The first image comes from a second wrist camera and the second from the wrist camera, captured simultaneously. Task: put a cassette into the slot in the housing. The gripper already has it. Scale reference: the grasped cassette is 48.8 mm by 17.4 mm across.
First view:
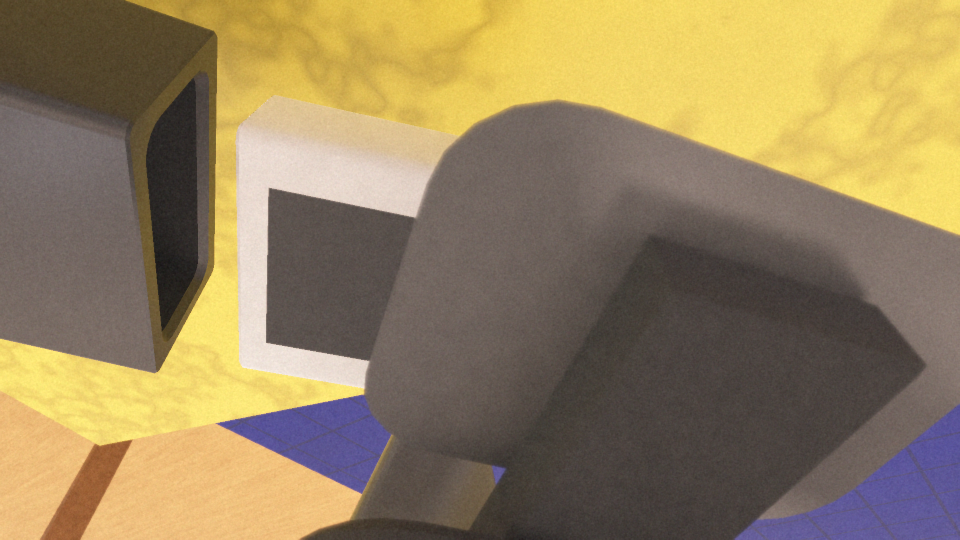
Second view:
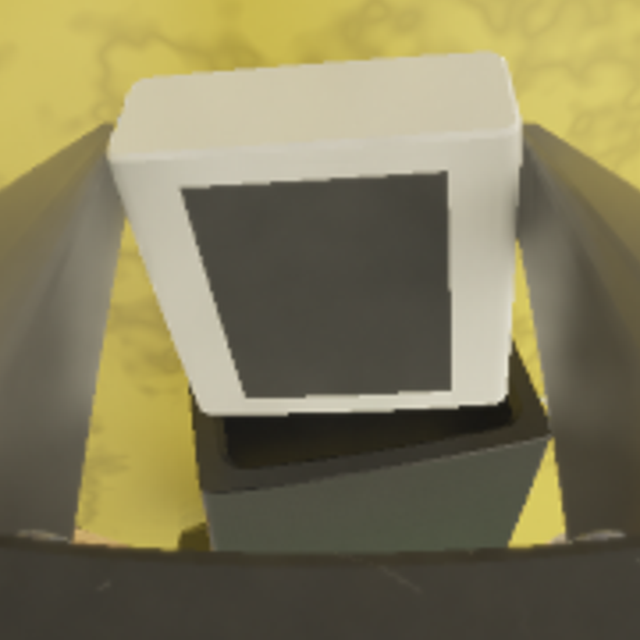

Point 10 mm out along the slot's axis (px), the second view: x=369, y=363
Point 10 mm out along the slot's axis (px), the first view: x=240, y=236
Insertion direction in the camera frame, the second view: [-0.01, 0.81, 0.59]
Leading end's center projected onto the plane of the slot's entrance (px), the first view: x=175, y=217
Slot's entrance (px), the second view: x=366, y=399
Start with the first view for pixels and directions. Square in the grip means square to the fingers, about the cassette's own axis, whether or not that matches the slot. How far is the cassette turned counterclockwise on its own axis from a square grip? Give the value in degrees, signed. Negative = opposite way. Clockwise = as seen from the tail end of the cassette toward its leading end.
-3
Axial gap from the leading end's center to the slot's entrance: 13.4 mm
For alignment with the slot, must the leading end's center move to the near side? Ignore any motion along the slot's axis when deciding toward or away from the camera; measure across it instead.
No
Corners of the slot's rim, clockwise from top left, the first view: x=205, y=71, x=205, y=271, x=166, y=341, x=149, y=139
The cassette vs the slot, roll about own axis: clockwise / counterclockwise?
Clockwise
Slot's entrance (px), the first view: x=184, y=220
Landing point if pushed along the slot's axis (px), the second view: x=348, y=417
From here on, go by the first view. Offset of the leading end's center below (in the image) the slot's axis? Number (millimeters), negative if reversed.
-0.1
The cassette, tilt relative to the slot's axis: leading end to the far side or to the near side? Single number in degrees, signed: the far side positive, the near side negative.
6
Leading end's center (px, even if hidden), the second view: x=351, y=369
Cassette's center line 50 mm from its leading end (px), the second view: x=312, y=120
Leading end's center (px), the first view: x=255, y=239
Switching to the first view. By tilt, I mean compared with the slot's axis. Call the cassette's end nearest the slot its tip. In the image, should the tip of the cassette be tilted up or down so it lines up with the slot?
up
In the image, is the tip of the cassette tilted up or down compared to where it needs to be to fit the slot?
down
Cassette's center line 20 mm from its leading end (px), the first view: x=367, y=261
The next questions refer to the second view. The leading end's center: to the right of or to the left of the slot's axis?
Left
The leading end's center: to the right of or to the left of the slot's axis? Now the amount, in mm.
Left, 2.9 mm
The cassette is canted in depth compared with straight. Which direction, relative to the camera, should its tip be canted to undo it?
Toward the camera
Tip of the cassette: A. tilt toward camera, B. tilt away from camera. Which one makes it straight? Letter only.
A
